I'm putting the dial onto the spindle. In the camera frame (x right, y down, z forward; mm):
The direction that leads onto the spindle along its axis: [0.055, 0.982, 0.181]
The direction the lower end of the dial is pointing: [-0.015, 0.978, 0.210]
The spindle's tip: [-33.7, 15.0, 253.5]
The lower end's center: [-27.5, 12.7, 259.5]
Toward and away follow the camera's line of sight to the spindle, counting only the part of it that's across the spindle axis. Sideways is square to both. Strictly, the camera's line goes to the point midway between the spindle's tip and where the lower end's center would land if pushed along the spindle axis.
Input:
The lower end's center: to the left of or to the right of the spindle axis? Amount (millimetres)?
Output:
7 mm right
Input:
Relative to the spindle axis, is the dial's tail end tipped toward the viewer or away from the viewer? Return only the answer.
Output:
Toward
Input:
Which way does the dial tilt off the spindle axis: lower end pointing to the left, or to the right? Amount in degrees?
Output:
4 deg left
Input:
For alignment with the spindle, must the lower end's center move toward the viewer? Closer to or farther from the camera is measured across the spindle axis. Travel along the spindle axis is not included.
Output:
Yes
